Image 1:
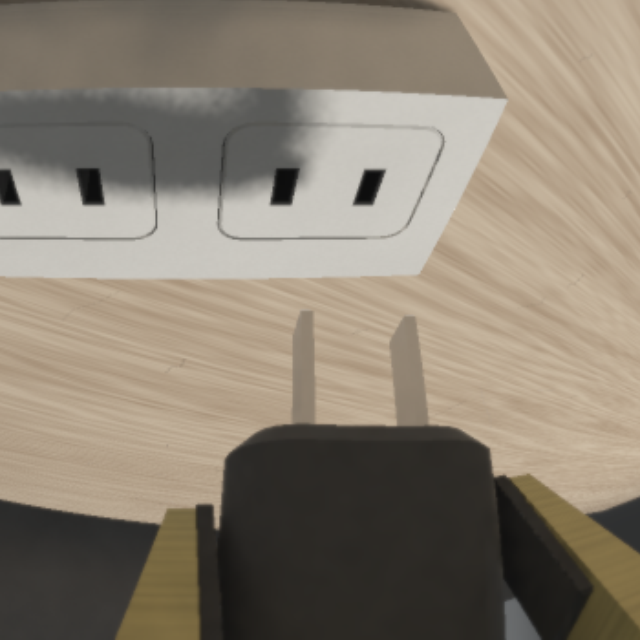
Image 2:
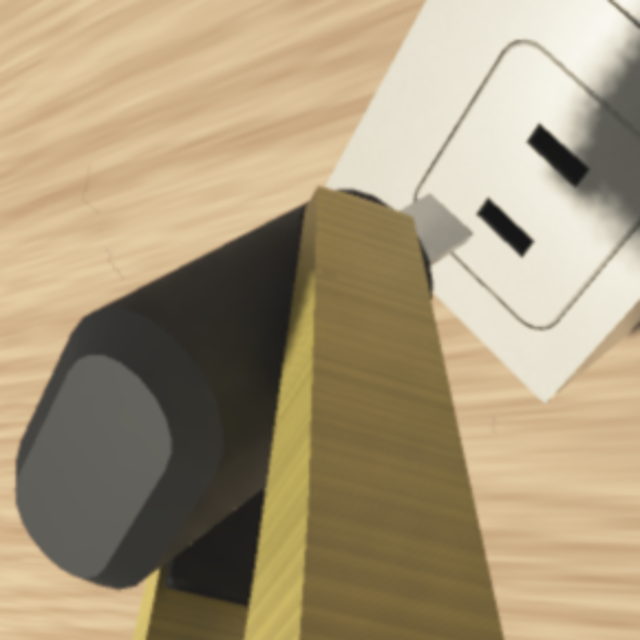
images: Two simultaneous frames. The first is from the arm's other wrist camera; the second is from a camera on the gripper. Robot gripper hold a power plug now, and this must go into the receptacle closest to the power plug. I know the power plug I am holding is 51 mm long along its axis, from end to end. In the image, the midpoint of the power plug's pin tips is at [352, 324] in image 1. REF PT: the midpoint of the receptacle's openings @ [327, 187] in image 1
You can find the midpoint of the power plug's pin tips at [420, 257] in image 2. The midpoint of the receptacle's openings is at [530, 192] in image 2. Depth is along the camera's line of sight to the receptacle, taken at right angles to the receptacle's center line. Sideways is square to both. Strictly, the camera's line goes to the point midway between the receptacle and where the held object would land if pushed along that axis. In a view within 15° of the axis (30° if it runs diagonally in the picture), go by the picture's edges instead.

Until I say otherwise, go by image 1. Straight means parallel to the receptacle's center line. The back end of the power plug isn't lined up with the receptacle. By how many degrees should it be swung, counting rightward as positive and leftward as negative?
+5°
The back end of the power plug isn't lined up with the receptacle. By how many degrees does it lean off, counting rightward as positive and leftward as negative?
-5°
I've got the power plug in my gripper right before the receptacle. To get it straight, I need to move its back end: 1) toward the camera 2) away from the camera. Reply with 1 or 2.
2
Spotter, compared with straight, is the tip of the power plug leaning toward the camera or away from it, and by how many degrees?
Away from the camera, 5°
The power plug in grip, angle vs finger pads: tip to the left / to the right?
right
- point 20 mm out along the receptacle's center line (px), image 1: [350, 309]
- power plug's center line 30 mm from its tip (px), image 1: [362, 574]
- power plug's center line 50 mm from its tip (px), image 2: [97, 466]
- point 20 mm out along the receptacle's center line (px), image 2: [433, 252]
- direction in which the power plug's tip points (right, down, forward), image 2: [0.56, -0.38, 0.73]
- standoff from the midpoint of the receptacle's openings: 22 mm
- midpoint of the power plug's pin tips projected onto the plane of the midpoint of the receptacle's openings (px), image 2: [529, 191]
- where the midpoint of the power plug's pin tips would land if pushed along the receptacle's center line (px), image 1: [327, 188]
